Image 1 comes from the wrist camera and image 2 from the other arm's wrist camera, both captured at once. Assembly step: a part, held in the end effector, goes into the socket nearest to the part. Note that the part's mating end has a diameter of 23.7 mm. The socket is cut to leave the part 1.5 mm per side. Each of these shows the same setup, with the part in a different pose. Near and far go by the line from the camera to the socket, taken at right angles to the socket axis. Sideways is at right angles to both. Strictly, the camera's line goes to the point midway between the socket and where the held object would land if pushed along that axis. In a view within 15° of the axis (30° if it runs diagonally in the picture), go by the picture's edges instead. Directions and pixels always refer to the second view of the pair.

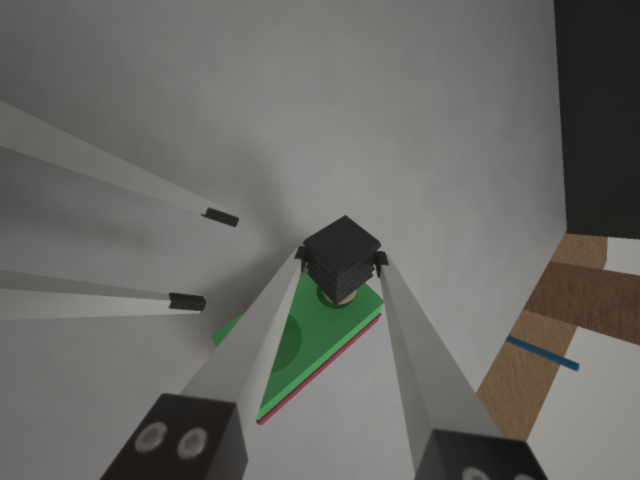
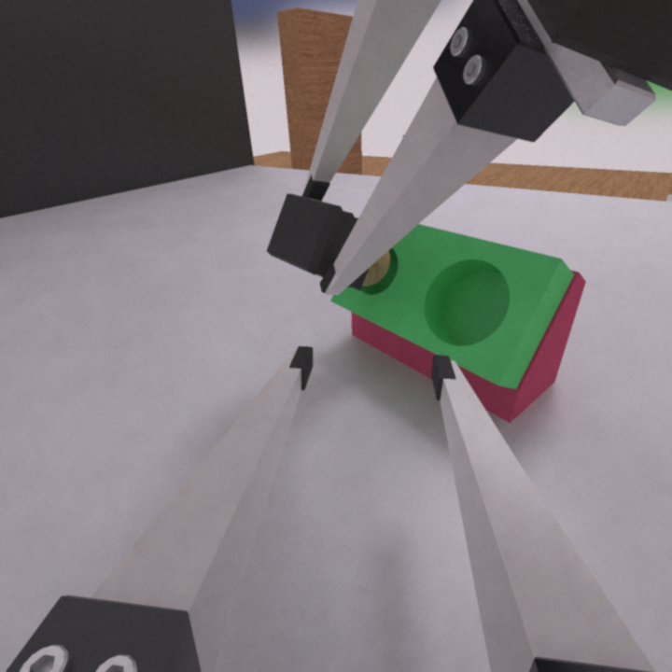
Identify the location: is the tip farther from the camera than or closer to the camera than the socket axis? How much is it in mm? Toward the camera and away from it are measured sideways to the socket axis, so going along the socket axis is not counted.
Farther, 2 mm
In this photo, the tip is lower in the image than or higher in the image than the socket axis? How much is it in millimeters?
Higher, 2 mm
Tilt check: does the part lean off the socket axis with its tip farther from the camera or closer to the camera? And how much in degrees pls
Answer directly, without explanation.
Farther, 2°
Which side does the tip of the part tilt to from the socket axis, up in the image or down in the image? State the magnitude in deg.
Up, 2°
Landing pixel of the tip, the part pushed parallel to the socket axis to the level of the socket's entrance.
(374, 265)
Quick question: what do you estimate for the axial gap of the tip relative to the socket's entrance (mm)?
3 mm

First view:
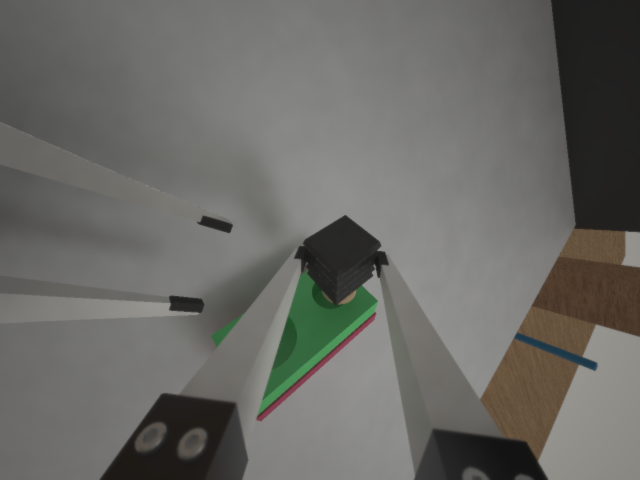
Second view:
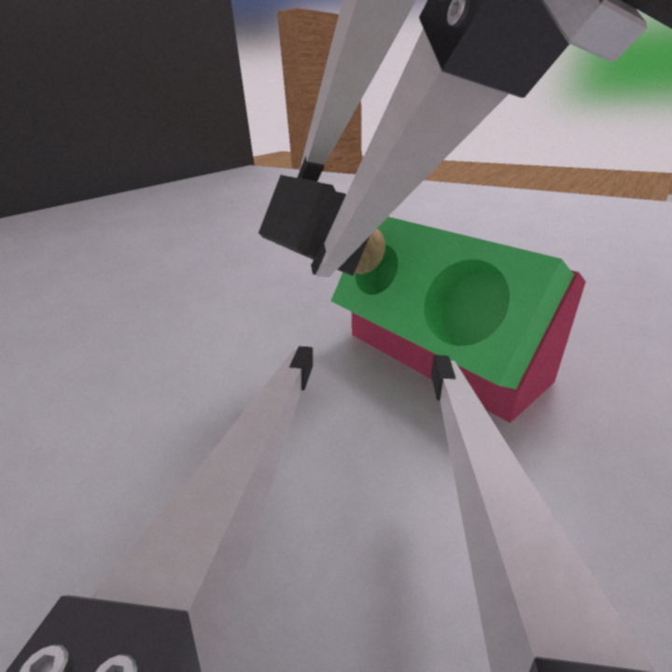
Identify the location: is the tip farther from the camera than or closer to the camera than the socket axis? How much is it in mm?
Farther, 4 mm
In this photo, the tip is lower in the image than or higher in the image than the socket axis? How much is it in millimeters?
Higher, 6 mm
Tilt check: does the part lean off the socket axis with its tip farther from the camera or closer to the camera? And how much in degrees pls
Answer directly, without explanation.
0°
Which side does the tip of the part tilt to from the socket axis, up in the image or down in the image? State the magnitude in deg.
0°
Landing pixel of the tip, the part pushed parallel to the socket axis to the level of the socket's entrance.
(376, 257)
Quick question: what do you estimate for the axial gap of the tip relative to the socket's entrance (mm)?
8 mm
